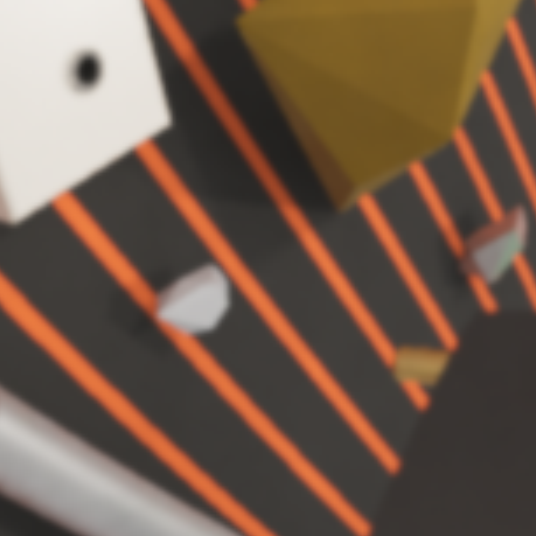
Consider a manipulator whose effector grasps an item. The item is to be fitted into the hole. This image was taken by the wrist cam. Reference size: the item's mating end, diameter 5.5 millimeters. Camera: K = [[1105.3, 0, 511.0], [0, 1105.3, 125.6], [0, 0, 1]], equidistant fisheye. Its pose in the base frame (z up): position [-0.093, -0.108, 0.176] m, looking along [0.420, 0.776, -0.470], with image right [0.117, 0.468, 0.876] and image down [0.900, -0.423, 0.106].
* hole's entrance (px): [88, 70]
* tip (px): [397, 363]
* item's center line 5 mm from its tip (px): [426, 366]
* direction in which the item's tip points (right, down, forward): [-0.95, -0.01, 0.31]
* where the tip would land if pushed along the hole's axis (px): [116, 284]
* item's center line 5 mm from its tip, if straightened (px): [423, 370]
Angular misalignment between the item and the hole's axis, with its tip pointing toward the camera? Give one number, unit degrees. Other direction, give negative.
9
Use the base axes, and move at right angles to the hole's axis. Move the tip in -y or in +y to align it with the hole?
+y
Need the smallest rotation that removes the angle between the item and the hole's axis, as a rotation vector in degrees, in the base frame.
[12, 0, 0]
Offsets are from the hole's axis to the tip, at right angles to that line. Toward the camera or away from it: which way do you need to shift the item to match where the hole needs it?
Toward
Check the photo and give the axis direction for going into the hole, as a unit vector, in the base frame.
[0.00, 0.00, -1.00]
